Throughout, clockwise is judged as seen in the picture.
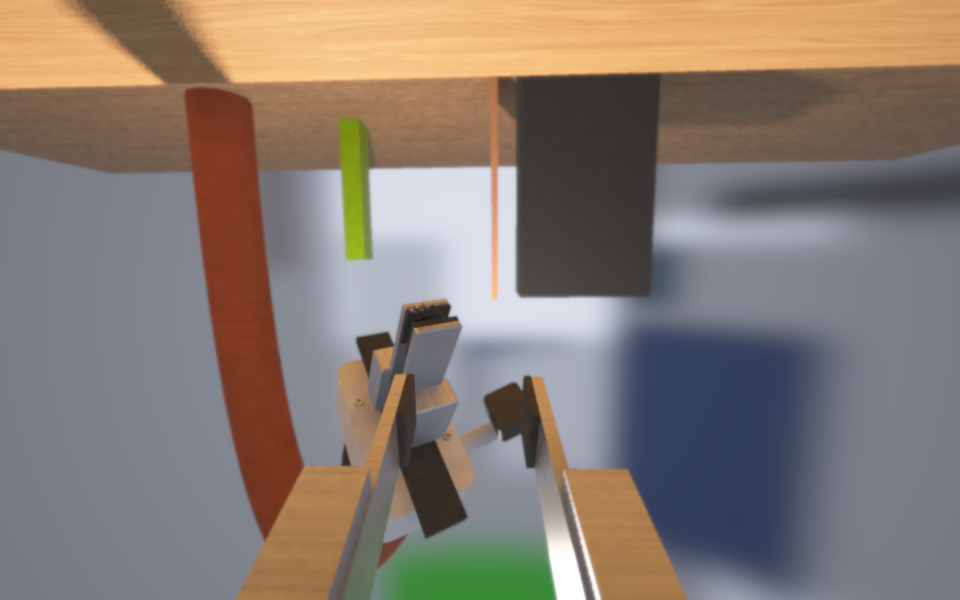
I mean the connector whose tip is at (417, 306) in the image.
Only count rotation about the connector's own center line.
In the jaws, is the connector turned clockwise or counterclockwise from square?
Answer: clockwise
